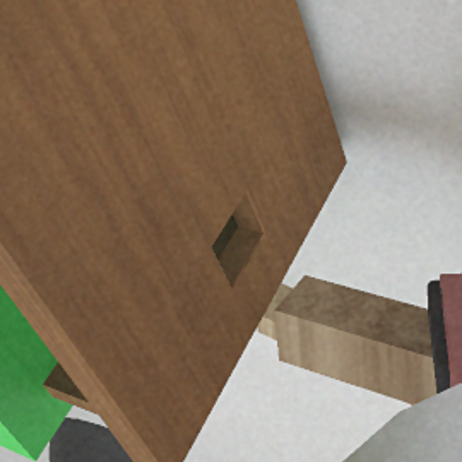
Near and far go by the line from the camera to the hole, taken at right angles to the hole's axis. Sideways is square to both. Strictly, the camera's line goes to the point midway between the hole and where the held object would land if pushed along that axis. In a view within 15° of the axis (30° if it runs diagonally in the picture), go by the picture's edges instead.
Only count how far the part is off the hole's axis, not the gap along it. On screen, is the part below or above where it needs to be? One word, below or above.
below
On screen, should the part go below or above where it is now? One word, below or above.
above
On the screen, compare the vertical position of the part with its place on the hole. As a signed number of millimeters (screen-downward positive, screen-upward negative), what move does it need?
-7.2 mm
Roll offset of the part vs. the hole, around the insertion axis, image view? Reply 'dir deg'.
cw 21
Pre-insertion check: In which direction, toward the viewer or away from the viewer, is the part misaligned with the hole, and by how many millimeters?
Away from the viewer, 12.1 mm
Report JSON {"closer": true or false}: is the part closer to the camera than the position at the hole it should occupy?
{"closer": false}
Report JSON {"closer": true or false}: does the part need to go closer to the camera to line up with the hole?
{"closer": true}
